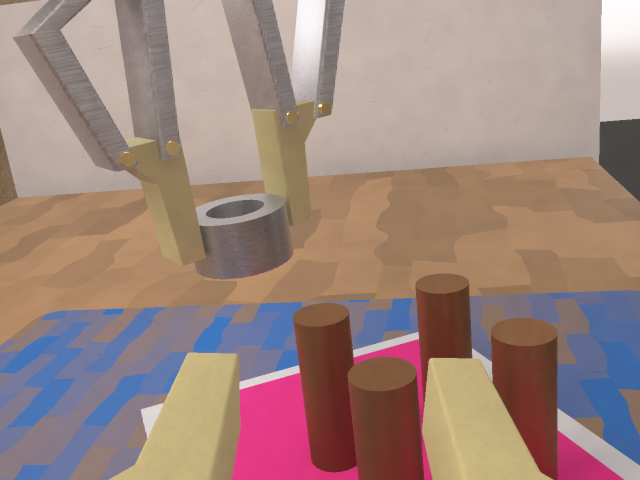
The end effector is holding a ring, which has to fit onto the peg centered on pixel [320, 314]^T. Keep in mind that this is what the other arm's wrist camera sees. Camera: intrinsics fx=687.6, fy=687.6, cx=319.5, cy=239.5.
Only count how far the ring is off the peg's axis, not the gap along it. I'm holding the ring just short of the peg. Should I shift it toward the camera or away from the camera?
I should shift it toward the camera.

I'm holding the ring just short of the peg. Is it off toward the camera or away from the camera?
It's off away from the camera.

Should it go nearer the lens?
Yes

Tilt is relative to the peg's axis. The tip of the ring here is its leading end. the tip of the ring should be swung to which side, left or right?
left

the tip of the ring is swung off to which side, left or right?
right

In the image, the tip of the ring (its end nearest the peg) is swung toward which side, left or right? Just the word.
right

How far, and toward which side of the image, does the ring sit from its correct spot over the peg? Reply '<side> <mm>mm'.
left 23.4mm

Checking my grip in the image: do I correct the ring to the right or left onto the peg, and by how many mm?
Right, 23.4 mm

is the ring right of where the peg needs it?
no
